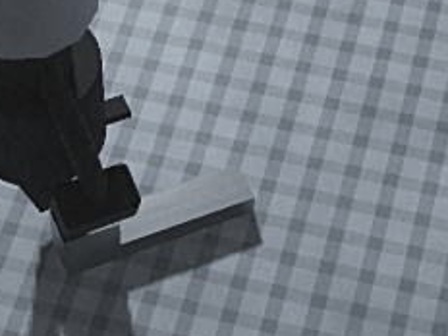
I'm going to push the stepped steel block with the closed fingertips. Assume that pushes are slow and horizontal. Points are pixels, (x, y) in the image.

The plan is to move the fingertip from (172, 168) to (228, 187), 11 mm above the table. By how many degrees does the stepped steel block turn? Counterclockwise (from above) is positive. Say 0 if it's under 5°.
-12
